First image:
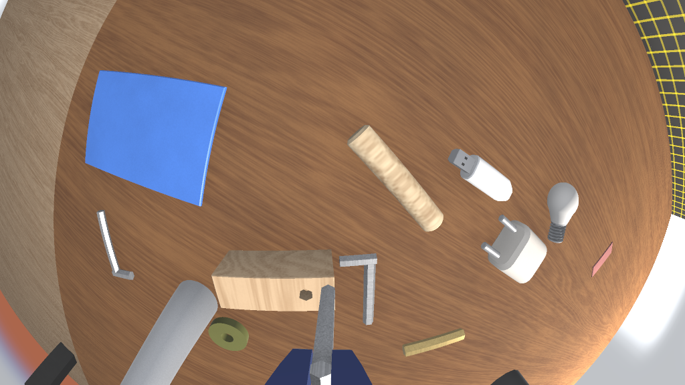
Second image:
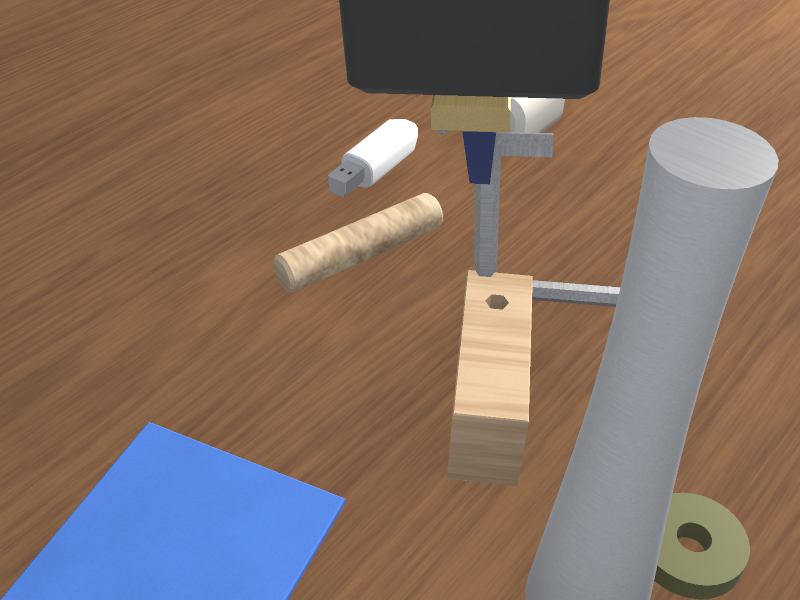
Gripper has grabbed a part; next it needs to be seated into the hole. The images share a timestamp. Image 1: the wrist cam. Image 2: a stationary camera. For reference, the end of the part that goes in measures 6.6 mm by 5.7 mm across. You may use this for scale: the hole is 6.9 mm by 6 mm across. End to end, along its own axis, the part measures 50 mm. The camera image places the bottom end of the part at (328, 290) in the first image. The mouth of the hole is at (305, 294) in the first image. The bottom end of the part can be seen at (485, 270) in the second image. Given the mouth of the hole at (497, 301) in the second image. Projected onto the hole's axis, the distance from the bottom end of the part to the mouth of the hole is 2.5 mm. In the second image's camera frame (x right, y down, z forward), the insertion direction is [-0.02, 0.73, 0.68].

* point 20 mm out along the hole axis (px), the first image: (303, 325)
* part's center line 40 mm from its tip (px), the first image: (322, 358)
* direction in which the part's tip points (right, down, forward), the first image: [-0.01, -0.17, 0.99]
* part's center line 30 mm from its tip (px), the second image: (487, 192)
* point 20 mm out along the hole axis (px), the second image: (503, 248)
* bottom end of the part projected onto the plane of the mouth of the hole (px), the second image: (484, 277)
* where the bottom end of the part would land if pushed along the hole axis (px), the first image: (328, 287)
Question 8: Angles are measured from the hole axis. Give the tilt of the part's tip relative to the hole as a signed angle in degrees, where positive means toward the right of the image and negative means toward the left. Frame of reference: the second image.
+3.3°
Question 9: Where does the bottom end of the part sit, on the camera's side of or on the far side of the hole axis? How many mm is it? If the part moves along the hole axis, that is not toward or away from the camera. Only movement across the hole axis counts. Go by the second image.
far side, 10.2 mm
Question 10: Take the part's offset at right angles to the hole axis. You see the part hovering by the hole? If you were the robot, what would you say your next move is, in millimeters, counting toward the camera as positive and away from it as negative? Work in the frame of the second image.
+10.2 mm
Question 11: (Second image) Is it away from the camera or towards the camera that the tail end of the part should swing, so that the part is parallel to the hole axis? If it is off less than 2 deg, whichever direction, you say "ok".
away
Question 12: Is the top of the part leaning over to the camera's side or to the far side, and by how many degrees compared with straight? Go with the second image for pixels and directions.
To the camera's side, 4.6 degrees.
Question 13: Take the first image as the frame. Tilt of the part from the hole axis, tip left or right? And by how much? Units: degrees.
right, 4.8 deg
